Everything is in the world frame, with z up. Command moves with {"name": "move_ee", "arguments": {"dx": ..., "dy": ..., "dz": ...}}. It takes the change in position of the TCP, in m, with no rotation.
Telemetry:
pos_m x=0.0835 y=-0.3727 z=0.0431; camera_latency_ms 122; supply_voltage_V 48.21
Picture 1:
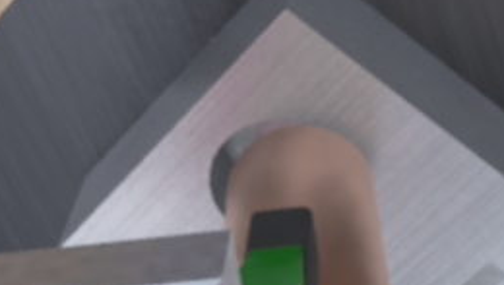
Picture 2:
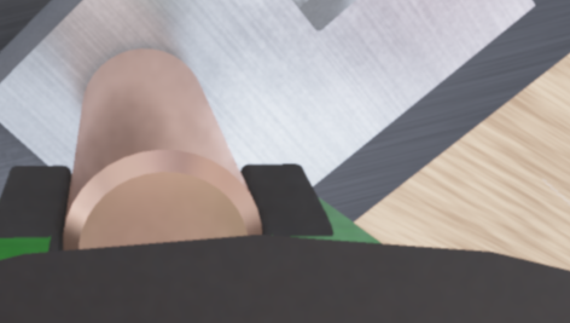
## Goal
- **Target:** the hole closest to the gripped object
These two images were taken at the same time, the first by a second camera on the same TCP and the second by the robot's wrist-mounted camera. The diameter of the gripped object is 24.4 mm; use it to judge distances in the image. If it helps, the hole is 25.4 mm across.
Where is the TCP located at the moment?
x=0.0835 y=-0.3727 z=0.0431
